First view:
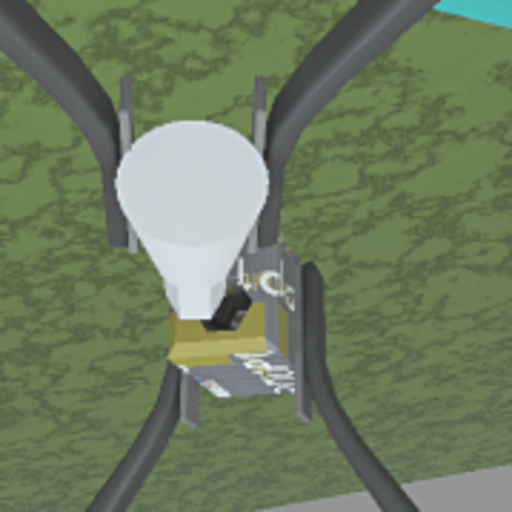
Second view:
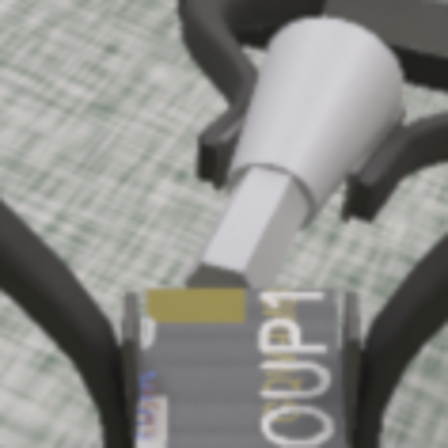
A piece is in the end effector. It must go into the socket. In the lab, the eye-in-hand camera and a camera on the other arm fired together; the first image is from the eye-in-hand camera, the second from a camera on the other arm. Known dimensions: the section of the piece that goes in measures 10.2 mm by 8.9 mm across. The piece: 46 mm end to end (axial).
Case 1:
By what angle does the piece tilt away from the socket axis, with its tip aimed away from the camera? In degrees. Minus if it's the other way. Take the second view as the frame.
1
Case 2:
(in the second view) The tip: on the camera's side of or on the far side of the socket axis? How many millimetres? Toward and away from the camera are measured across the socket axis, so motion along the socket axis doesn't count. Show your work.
The second view: tip at [221, 294], socket at [245, 332]
The first view: tip at [195, 295], socket at [222, 304]
Let g be the gap along the axis, d the offset away from the second view's camera, and s the offset to the right in the second view
s ≈ -2.8 mm
In the second view it looks 4.5 mm out along the axis: 0.69 g - 0.73 d - 0.01 s = 4.5
In the first view it looks 4.5 mm out along the axis: 0.44 g + 0.66 d - 0.61 s = 4.5
Solving: g = 6.4 mm, d = -0.1 mm
So: 0.1 mm to the camera's side
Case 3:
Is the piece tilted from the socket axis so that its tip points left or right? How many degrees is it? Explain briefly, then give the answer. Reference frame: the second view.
Tip at [221, 294]
30 mm back along its center line: [298, 146]
If it were straight, that would be at [223, 140]
The difference has a component of 74.7 px right
At about 7.58 px/mm, that's 74.7 / 7.58 = 9.9 mm
Its back end leans asin(9.9 / 30) = 19° that way, so its tip points left
So: 19 deg left
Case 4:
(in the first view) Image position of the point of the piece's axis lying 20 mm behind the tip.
[194, 253]
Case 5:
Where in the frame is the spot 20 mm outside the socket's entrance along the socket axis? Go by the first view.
[183, 265]
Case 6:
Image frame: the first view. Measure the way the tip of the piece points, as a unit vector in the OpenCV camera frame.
[0.00, 0.35, 0.94]
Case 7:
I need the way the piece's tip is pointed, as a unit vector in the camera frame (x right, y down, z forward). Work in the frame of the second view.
[-0.32, 0.73, -0.60]
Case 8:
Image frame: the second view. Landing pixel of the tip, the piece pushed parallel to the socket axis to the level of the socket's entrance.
[221, 331]
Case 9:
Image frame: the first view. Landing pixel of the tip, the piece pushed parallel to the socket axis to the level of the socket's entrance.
[207, 306]
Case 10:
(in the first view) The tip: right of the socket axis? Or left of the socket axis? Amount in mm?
2.8 mm left
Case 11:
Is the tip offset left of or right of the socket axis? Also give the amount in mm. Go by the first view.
2.8 mm left
